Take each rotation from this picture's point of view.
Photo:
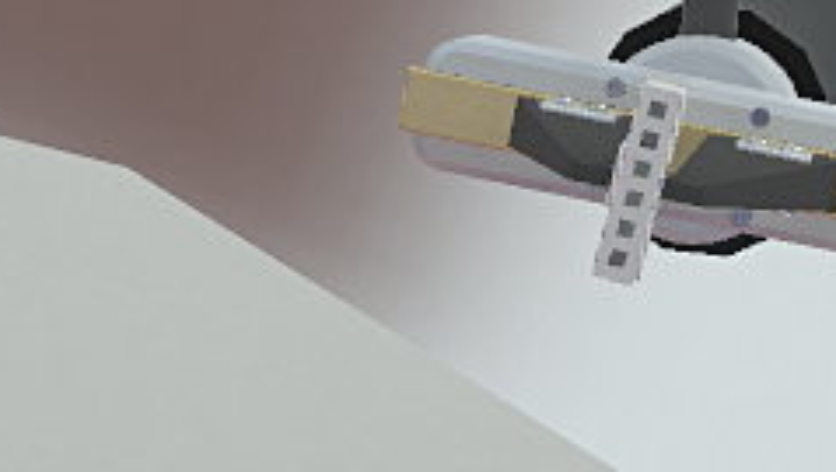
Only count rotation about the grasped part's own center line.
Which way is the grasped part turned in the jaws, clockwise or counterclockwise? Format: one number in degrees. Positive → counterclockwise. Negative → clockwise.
-4

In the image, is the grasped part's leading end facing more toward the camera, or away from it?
Toward

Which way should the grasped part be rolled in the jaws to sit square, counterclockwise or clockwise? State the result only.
Counterclockwise
